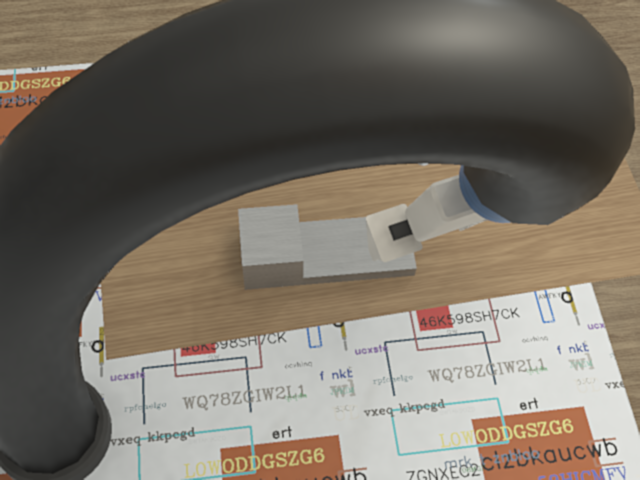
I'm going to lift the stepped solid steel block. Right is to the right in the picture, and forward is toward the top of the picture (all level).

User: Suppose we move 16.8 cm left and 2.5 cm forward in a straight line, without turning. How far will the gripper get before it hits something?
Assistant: All the way
